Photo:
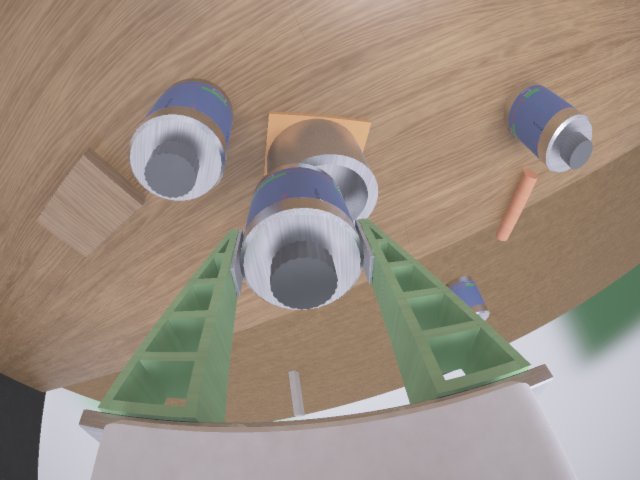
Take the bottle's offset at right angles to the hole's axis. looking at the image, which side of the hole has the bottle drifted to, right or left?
left

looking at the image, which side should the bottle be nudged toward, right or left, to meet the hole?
right

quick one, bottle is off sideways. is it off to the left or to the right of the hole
to the left

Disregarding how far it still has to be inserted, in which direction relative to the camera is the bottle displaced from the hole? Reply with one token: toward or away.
toward

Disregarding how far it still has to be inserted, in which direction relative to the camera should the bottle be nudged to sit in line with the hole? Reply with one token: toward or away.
away

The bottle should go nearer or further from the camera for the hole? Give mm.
Further, 8.2 mm.

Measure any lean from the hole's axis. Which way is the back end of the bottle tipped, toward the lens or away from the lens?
Toward the lens

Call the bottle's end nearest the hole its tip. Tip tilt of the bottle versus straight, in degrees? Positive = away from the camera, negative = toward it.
+16°

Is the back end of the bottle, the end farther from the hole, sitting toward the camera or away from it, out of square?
Toward the camera
